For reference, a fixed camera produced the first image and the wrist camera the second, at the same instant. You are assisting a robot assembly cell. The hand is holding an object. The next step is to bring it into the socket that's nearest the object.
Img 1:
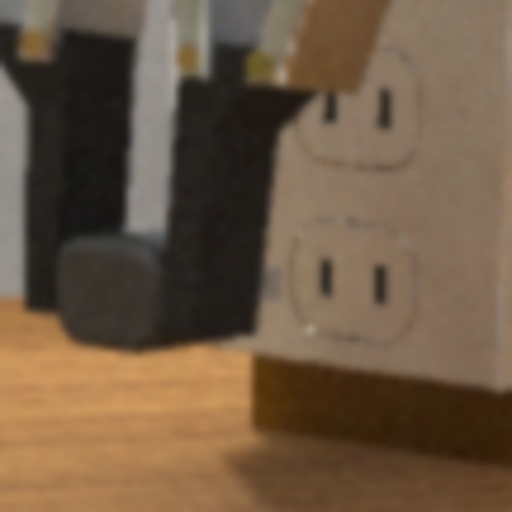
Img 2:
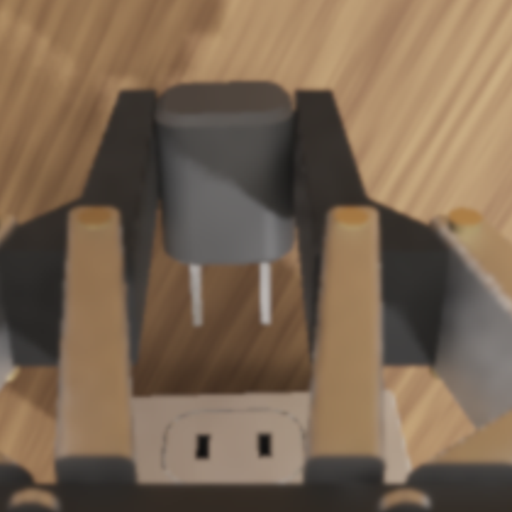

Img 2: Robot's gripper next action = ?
Move the object 0.7 mm left and 3.1 mm away from the camera. Then slide it straight in.
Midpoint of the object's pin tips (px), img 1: [252, 278]
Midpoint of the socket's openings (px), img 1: [353, 281]
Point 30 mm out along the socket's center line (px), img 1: [264, 293]
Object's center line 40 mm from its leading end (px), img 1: [119, 295]
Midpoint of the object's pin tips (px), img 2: [232, 316]
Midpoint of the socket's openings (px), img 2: [233, 445]
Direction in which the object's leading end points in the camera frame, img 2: [0.03, 0.92, 0.39]
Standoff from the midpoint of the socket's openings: 33.0 mm
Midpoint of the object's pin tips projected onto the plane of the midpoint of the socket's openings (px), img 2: [237, 455]
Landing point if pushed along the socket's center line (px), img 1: [350, 265]
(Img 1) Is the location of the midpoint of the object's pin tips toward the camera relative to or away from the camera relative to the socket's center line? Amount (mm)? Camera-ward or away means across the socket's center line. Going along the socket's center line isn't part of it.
0.0 mm
